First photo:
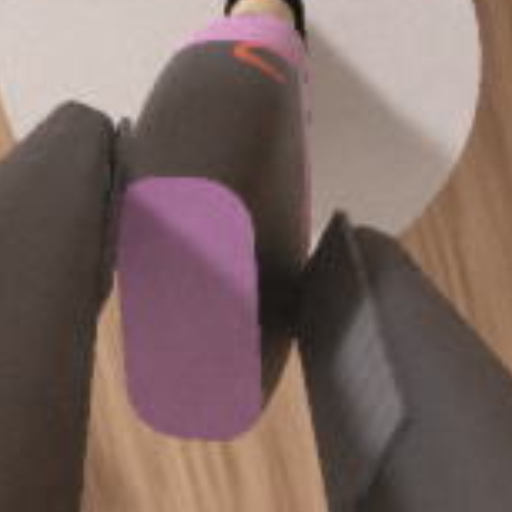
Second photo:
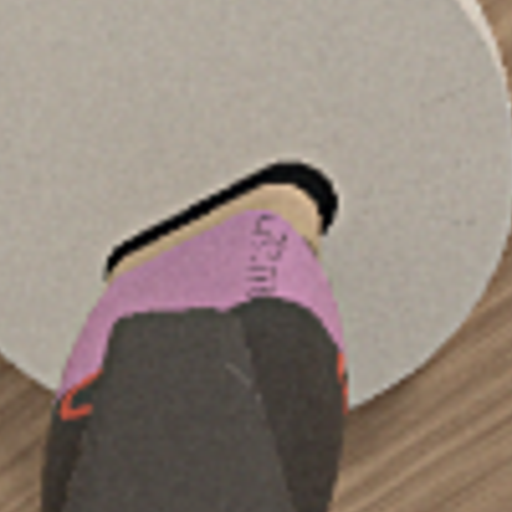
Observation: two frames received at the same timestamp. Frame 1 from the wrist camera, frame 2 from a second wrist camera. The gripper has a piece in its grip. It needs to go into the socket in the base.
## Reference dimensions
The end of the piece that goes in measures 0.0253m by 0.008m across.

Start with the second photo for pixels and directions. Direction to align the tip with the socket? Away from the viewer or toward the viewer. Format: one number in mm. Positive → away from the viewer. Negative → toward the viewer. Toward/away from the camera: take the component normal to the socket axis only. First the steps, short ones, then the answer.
The second photo: tip at (211, 249), socket at (219, 240)
The first photo: tip at (266, 85), socket at (267, 76)
Let g be the gap along the axis, d the offset away from the second photo's camera, and s the offset to the right in the second photo
s ≈ -0.8 mm
In the second photo it looks 1.0 mm out along the axis: 0.51 g + 0.86 d = 1.0
In the first photo it looks 0.3 mm across the axis (right is positive): 0.97 d + 0.26 s = 0.3
Solving: g = 1.1 mm, d = 0.5 mm
Final answer: -0.5
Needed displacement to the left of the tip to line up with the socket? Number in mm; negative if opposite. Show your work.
Tip at (211, 249), socket at (219, 240)
Gap along the axis ≈ 1.0 mm
Pushed straight in, it lands at (211, 244)
Its miss has a component of 7.3 px to the left
Scale that way ≈ 9.33 px/mm
Offset = 7.3 / 9.33 = 0.8 mm
Final answer: -0.8
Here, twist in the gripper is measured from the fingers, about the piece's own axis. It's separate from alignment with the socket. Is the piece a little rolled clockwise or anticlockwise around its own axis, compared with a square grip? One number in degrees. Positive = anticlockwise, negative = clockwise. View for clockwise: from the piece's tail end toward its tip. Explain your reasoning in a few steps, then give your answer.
Across its tip, its midline runs from (119, 296) to (307, 200)
Square in the fingers, that would run from (100, 251) to (322, 247)
So it's rolled about 29° anticlockwise
Final answer: 29
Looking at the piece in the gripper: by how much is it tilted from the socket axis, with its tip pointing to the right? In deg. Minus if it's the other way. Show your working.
Tip at (211, 249)
10 mm back along its center line: (206, 300)
If it were straight, that would be at (206, 300)
The difference has a component of 0.1 px to the right
At about 9.79 px/mm, that's 0.1 / 9.79 = 0.0 mm
Its tail end leans asin(0.0 / 10) = 0° that way
Final answer: 0
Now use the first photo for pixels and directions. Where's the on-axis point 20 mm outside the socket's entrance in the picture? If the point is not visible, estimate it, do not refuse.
(244, 137)
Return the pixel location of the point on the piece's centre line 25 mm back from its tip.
(237, 169)
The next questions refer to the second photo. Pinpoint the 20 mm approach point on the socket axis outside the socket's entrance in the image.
(209, 345)
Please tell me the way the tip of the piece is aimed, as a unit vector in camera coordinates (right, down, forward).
[0.05, -0.64, 0.77]
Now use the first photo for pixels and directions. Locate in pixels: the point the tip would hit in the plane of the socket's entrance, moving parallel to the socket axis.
(267, 83)
